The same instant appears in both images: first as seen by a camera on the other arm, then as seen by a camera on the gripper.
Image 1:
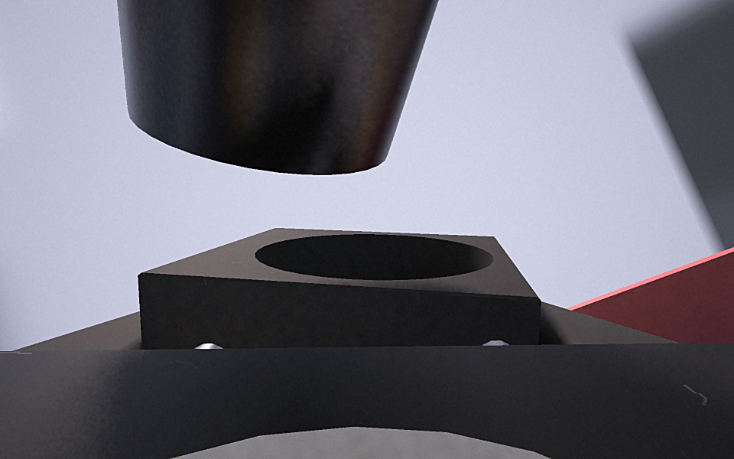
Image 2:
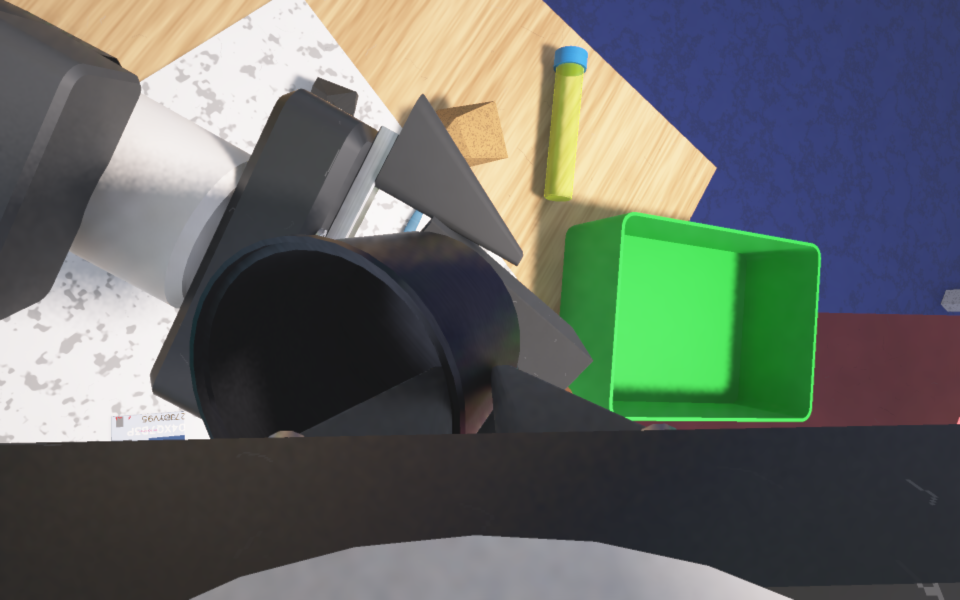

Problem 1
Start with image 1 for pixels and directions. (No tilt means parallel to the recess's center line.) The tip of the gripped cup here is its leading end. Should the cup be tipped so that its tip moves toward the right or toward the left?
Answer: Its tip should move toward the right.

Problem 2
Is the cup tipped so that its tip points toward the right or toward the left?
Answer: Its tip points toward the left.

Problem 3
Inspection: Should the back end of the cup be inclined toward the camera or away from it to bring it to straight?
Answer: The back end should be inclined 21° away from the camera.

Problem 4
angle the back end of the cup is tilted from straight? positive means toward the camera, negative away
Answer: +21°

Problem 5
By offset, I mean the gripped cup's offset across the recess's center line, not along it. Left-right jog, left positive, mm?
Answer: -21.5 mm

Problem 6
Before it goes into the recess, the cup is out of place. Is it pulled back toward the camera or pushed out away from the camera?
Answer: Pulled back

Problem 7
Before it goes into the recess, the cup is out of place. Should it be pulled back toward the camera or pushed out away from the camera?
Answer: Pushed out
